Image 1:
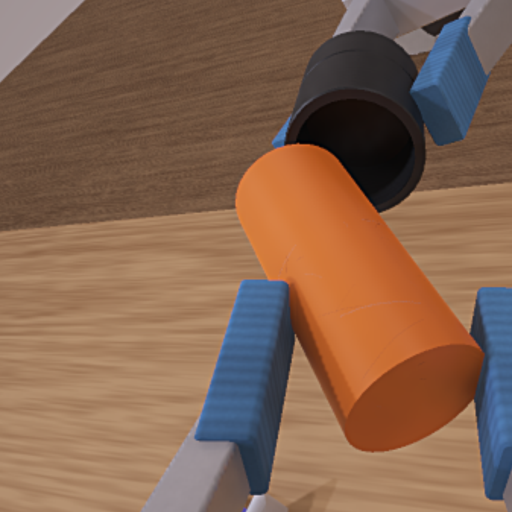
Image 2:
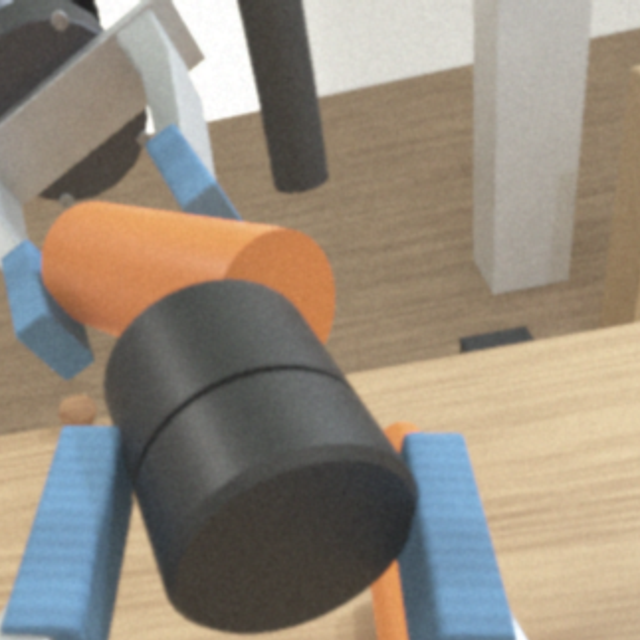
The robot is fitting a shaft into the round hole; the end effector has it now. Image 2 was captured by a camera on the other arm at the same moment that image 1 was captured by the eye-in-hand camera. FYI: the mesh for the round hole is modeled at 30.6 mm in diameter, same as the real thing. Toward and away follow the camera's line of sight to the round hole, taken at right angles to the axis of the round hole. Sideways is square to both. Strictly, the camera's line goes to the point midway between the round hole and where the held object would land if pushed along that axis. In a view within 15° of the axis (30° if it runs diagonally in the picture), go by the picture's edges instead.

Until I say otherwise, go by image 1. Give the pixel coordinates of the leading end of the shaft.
(293, 197)
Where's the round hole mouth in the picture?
(355, 157)
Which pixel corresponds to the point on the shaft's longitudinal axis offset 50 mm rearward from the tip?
(379, 336)
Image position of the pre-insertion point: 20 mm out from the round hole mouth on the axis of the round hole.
(350, 200)
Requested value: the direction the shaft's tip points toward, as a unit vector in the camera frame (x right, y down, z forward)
[-0.44, -0.67, 0.60]
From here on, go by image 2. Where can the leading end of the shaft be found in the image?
(278, 312)
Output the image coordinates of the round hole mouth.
(211, 375)
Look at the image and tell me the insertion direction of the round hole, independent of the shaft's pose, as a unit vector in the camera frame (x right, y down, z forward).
[0.33, 0.67, -0.66]
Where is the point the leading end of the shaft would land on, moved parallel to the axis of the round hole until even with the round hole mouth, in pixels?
(299, 344)
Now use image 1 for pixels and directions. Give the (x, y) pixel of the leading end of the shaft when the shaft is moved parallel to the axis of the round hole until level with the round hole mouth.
(298, 175)
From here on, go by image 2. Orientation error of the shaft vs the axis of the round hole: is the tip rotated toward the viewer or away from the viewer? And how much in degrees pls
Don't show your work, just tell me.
Toward, 6.4°
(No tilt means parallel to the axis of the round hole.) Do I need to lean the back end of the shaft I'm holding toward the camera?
Yes.
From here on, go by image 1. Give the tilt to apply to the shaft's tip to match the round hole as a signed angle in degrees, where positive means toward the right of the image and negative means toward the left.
+26.7°
